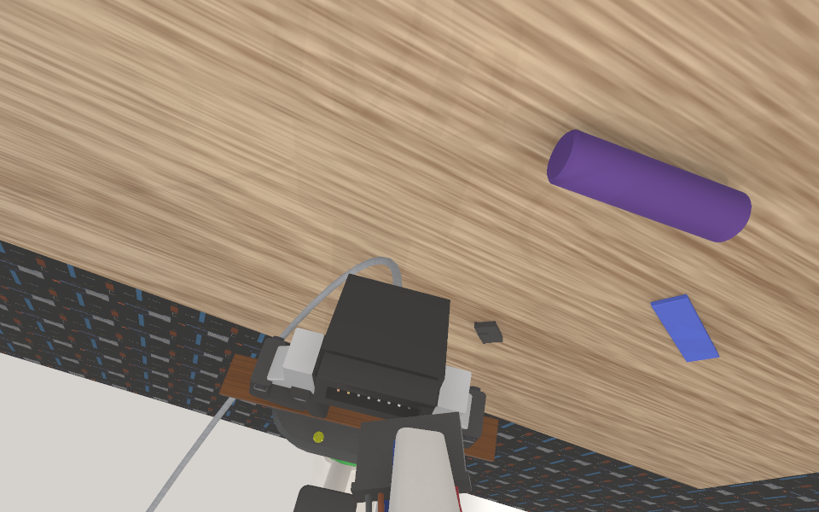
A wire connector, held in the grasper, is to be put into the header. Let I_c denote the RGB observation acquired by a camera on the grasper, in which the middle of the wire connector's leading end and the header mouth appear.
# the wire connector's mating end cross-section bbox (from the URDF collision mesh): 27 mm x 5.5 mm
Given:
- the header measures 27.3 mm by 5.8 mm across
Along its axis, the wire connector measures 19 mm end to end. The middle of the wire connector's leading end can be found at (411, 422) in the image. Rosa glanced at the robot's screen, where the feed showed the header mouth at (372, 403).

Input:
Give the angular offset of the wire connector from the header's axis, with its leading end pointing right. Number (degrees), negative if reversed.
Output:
-7

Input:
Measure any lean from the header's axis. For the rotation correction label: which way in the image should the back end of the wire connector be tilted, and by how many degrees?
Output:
Left, 7°
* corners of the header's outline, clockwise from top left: (327, 386), (421, 409), (416, 420), (324, 398)
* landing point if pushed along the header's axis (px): (412, 409)

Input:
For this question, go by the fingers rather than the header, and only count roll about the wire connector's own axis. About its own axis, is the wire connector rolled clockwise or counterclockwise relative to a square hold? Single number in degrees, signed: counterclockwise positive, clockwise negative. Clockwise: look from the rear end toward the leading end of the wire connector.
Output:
24

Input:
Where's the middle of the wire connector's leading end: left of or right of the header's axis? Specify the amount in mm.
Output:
right, 11.5 mm
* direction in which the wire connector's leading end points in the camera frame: [0.00, -0.57, 0.82]

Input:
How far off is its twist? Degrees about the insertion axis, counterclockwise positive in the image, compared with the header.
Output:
+24

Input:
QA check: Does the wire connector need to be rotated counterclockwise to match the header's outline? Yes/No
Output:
No

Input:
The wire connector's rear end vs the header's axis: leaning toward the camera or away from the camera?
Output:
toward

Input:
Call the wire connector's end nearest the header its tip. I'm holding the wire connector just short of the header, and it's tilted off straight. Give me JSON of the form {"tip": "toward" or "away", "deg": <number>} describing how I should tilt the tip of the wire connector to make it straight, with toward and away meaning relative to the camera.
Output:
{"tip": "toward", "deg": 3}
